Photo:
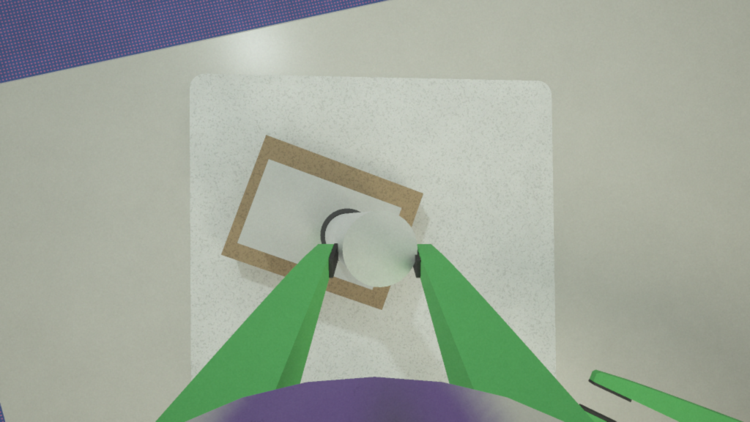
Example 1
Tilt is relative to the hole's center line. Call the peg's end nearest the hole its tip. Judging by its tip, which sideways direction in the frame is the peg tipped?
Left
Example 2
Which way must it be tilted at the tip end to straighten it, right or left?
right
